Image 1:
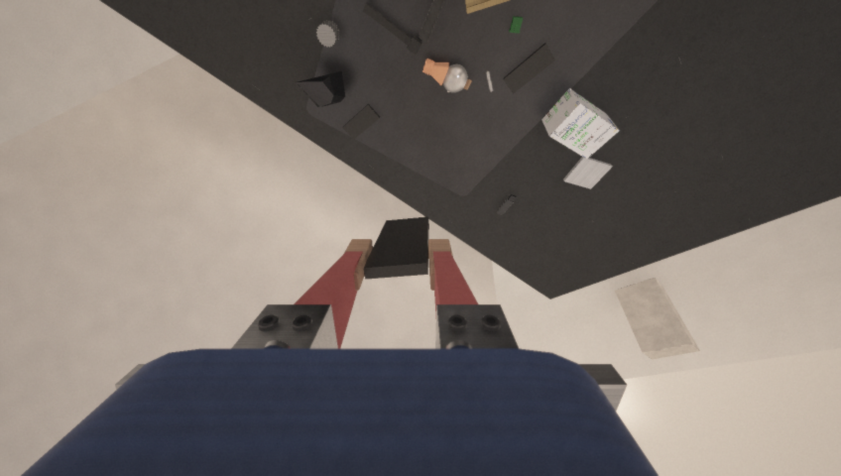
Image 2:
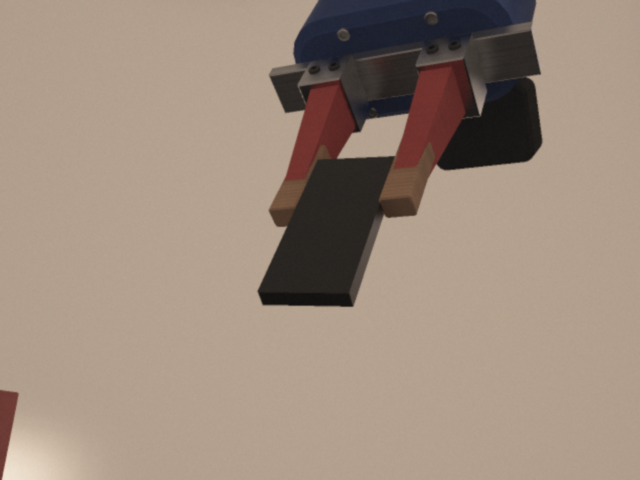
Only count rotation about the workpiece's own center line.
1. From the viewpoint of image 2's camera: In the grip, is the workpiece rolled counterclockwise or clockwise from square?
clockwise
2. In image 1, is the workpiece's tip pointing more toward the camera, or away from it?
away
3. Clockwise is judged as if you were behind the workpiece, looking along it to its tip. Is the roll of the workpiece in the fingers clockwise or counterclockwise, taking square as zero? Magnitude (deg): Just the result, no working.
6° counterclockwise
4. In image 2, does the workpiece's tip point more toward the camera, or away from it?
toward
